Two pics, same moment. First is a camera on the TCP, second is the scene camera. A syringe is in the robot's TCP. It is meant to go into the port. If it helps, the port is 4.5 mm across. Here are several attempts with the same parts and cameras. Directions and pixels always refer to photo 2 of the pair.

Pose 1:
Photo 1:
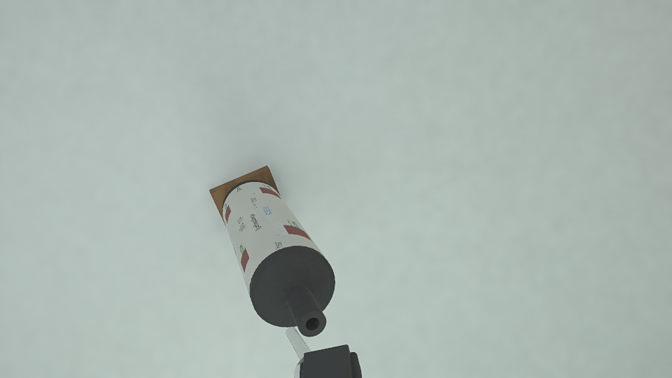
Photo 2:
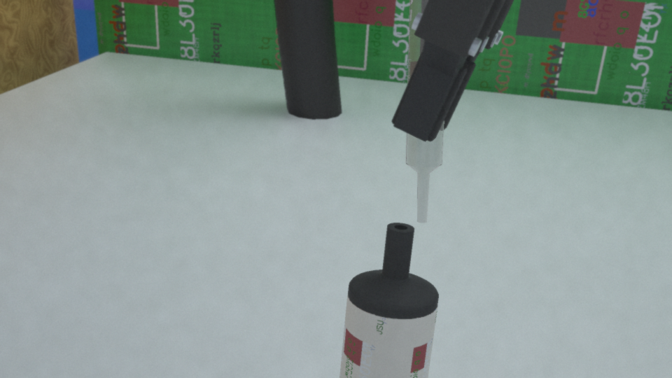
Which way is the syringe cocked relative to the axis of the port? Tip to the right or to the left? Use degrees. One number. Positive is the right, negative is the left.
+5
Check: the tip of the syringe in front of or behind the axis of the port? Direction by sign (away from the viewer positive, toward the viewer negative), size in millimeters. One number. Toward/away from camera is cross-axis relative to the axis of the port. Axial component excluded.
-5.5
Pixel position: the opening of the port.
x=400, y=227
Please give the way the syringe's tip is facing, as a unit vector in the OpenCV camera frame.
[0.00, 0.97, 0.26]

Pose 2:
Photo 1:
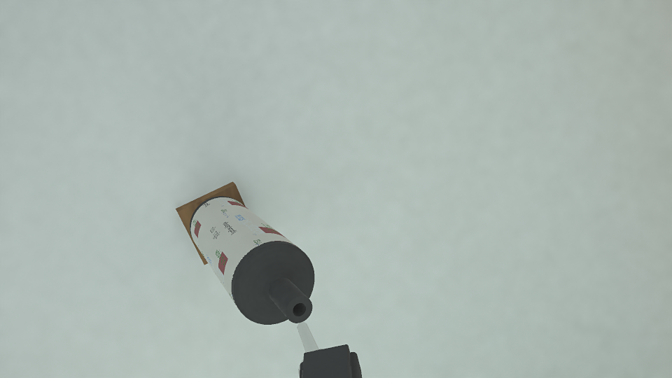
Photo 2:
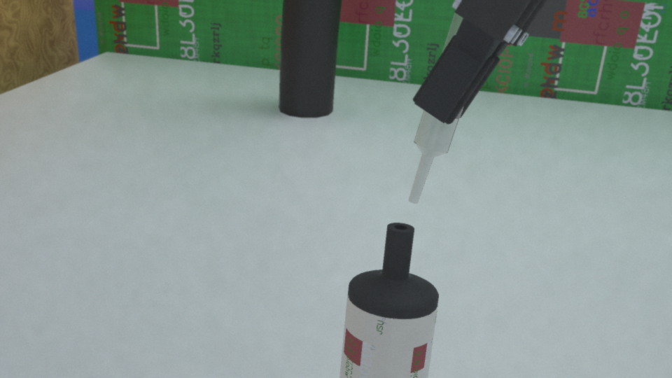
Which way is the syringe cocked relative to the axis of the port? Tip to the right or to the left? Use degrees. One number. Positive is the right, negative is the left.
-11
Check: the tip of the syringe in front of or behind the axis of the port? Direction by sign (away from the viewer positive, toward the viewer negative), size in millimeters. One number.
-0.7
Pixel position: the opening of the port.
x=400, y=227
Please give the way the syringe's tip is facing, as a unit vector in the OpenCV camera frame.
[-0.27, 0.92, 0.27]

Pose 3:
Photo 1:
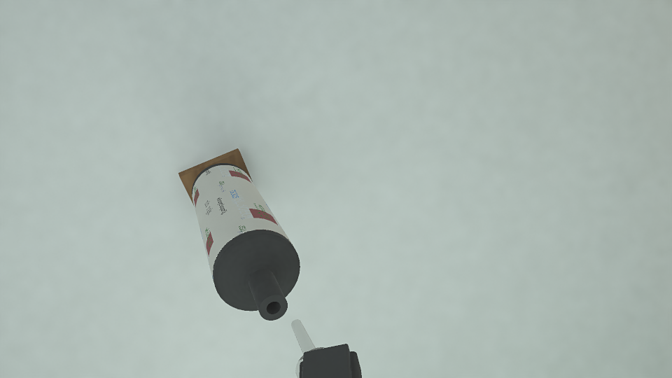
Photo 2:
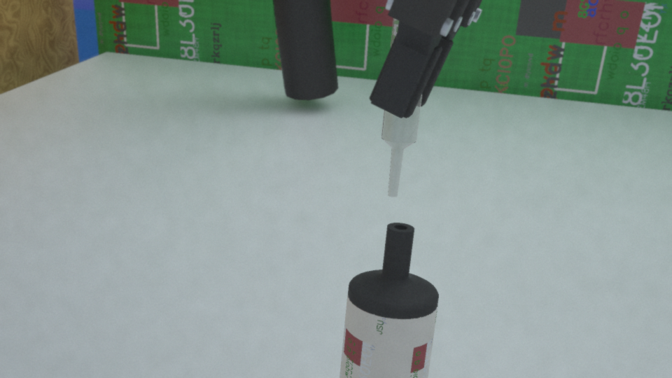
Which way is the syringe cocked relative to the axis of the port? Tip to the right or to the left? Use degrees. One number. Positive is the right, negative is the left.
0
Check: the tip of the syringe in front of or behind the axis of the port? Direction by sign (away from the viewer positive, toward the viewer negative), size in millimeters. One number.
+2.1
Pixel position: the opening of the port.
x=400, y=227
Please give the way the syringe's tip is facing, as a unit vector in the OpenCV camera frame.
[-0.08, 0.95, 0.29]
